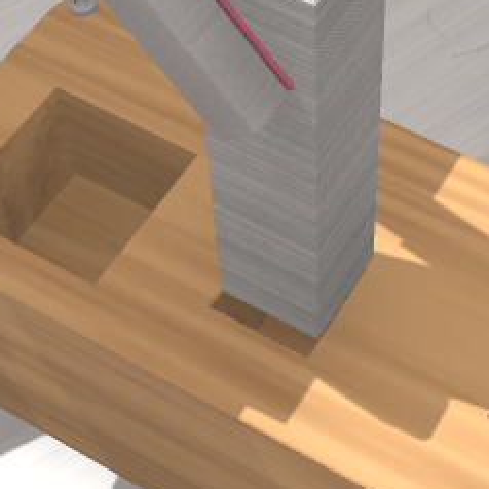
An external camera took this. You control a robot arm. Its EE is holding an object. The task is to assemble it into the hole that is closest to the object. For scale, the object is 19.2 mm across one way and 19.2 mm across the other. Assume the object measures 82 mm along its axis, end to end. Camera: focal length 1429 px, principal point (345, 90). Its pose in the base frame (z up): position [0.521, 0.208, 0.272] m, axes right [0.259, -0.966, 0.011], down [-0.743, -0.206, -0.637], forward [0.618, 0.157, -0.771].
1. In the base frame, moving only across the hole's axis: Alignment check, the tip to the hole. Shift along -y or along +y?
+y
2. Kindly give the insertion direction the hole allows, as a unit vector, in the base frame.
[0.00, 0.00, -1.00]
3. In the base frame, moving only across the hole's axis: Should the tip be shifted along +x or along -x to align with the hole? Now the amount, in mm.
0.5 mm -x
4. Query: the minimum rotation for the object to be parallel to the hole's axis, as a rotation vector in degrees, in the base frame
[0, 0, 0]
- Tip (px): (298, 274)
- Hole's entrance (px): (287, 287)
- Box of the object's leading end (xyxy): [221, 211, 373, 340]
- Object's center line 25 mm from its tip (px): (295, 189)
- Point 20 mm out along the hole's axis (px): (285, 223)
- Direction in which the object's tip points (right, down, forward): [-0.01, 0.64, 0.77]
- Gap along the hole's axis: 4.4 mm
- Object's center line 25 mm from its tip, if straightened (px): (295, 189)
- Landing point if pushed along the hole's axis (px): (298, 287)
